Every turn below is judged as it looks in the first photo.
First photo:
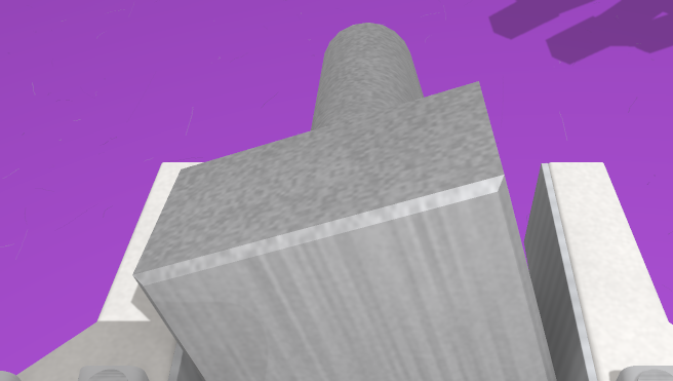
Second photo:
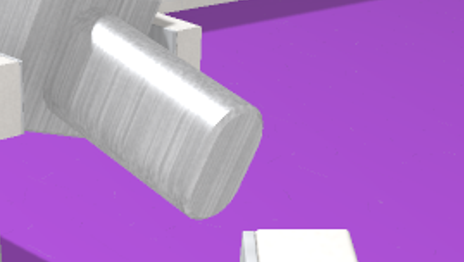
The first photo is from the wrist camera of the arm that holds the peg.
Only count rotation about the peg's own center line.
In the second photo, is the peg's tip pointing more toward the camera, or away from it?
Toward
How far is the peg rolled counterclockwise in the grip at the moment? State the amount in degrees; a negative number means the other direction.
+18
